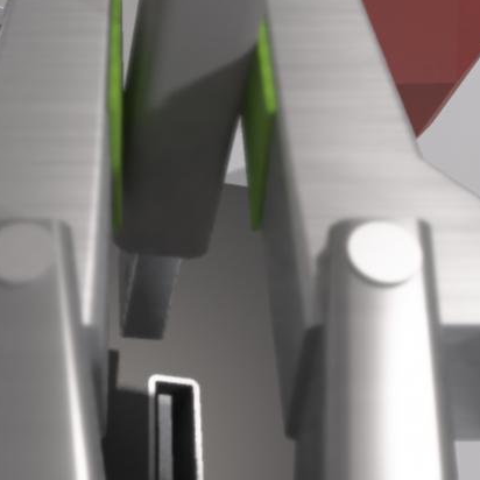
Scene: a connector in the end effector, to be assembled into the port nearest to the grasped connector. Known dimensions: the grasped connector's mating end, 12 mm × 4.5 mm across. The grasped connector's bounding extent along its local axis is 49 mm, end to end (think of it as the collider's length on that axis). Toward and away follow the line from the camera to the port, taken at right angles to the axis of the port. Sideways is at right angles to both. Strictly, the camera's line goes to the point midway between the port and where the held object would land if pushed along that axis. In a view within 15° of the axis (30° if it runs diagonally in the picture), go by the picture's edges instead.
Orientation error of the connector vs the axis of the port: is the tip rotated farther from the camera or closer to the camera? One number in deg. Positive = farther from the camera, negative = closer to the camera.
-10
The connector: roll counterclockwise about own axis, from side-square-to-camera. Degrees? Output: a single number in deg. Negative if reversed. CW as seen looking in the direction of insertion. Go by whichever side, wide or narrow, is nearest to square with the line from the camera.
10
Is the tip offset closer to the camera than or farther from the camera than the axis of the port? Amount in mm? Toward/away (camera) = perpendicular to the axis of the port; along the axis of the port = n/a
Farther, 5.0 mm
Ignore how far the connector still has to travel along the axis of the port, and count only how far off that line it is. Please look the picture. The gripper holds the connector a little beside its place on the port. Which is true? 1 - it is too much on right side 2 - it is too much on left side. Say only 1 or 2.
2
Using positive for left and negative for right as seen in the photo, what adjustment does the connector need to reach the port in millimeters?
-9.5 mm
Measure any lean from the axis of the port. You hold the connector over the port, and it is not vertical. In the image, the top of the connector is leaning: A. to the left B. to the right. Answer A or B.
A
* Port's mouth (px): [175, 433]
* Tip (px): [139, 298]
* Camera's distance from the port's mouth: 11.7 cm
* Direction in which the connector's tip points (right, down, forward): [-0.15, 0.87, 0.48]
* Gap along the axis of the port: 12.3 mm
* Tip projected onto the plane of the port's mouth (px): [115, 358]
